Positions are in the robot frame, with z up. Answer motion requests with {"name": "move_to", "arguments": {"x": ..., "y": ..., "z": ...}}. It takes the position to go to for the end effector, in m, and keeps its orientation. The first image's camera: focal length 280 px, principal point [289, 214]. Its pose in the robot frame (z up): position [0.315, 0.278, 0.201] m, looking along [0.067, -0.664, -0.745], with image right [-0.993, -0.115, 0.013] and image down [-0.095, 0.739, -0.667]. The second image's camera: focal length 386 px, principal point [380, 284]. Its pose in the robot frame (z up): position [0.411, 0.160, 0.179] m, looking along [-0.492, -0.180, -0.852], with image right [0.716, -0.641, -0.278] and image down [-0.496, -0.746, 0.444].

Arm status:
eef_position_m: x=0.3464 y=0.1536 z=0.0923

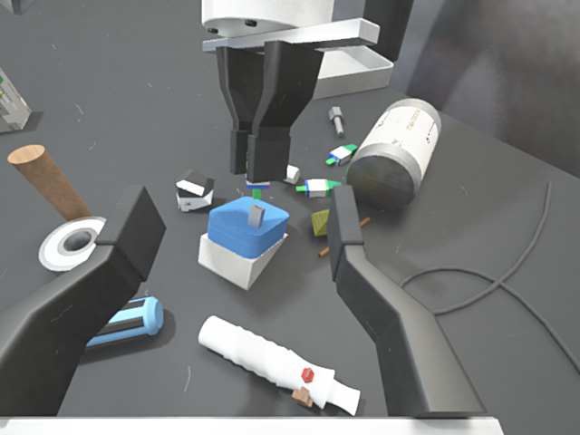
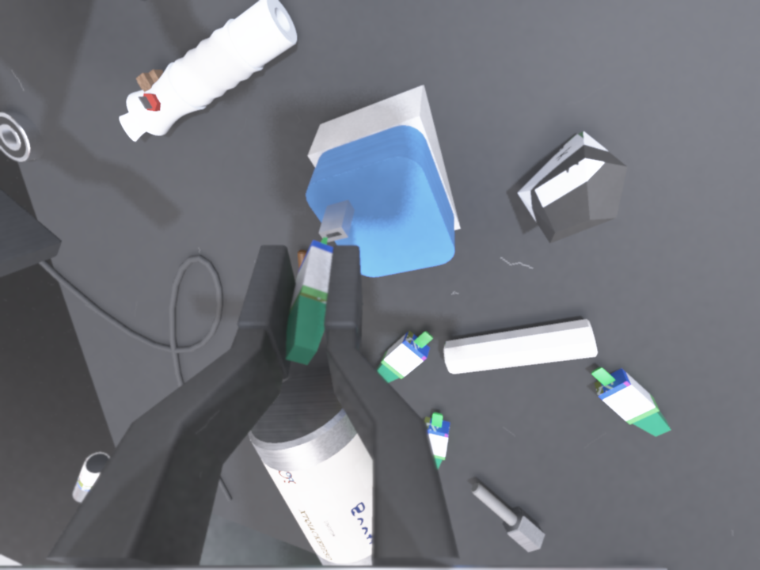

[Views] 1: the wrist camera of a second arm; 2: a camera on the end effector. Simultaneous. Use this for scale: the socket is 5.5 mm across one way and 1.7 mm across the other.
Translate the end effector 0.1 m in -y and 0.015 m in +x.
{"name": "move_to", "arguments": {"x": 0.3614, "y": 0.0536, "z": 0.0923}}
